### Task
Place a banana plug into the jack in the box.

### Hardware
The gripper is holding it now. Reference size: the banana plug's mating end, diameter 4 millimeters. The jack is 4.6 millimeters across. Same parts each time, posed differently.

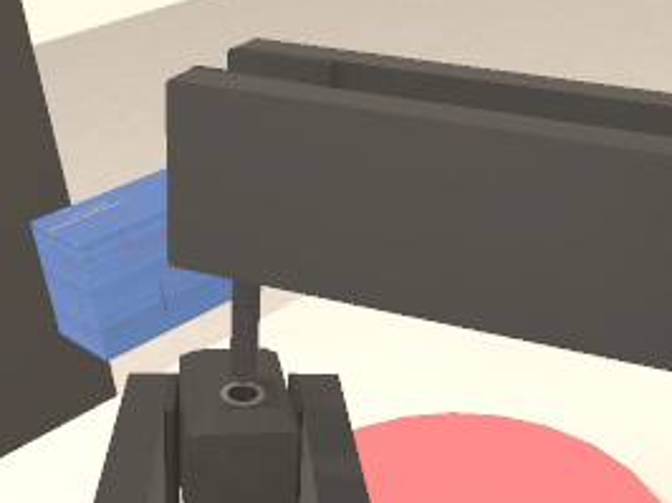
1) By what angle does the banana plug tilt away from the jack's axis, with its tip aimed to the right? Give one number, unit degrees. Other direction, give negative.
0
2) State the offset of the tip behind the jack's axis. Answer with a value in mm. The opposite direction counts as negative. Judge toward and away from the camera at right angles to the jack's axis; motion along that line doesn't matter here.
0.0
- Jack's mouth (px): x=242, y=393

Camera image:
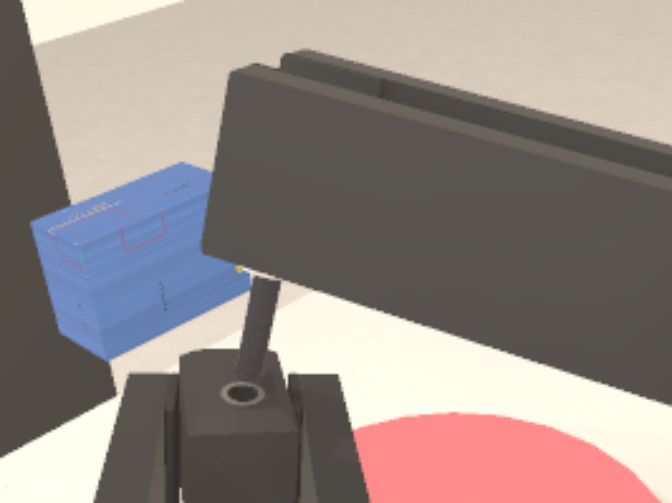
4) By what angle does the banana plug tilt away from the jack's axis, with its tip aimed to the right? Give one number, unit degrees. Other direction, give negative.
-8
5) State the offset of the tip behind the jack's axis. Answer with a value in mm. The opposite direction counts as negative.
1.7
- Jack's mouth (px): x=242, y=393

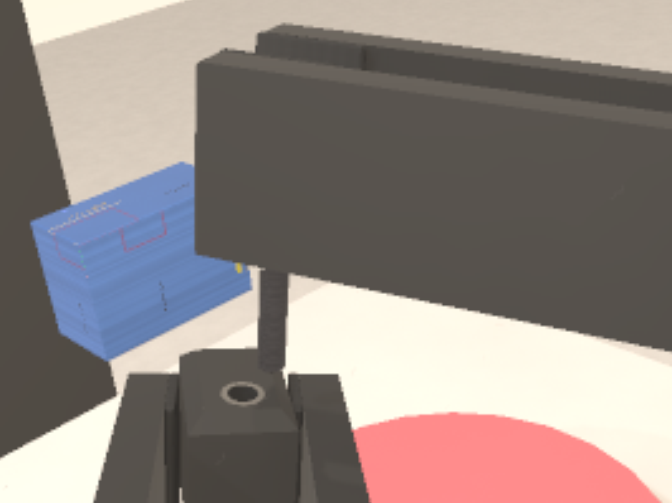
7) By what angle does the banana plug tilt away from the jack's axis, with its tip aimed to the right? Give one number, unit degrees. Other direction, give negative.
1
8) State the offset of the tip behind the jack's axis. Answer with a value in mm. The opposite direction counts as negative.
-1.1
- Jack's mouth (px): x=242, y=393

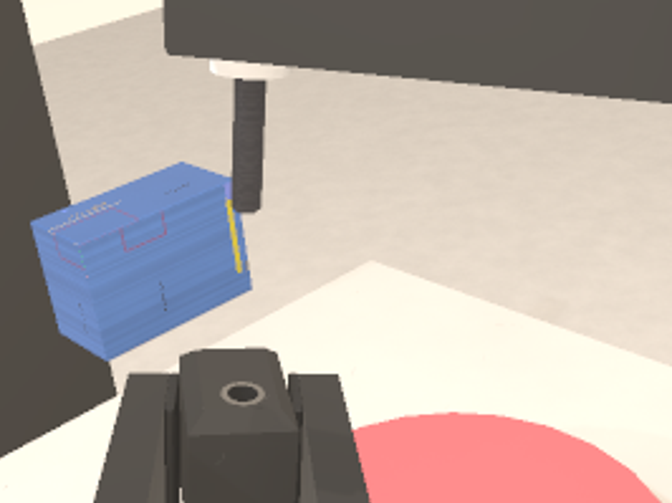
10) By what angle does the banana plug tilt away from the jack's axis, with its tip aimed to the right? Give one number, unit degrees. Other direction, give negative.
0
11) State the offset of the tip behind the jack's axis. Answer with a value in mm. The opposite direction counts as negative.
-1.0
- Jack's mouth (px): x=242, y=393

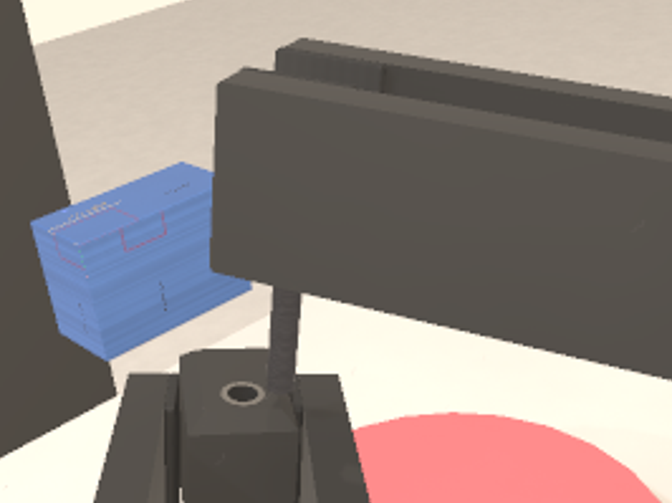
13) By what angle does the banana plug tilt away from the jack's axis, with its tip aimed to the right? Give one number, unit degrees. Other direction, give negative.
-1
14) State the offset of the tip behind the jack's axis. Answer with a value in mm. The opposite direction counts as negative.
-4.8
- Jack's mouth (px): x=242, y=393
